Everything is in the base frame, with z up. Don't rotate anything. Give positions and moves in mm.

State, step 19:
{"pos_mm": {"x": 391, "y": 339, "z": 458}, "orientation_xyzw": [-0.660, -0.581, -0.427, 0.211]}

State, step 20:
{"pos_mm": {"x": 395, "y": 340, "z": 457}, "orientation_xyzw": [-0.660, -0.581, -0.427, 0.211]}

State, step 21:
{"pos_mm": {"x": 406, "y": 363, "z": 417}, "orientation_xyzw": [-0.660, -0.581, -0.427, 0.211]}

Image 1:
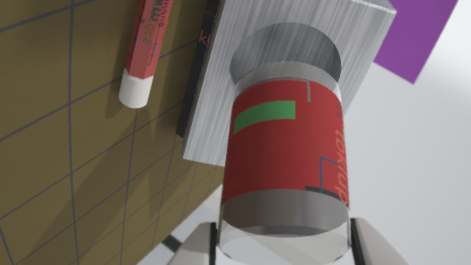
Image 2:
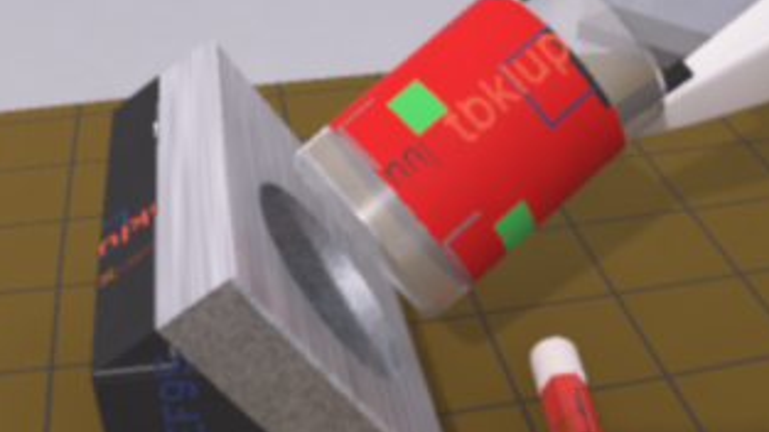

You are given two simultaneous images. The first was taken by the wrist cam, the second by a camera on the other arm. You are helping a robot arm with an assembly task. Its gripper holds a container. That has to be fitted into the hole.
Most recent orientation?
[-0.660, -0.581, -0.427, 0.211]
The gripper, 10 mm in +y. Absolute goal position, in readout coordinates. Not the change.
{"x": 406, "y": 373, "z": 417}
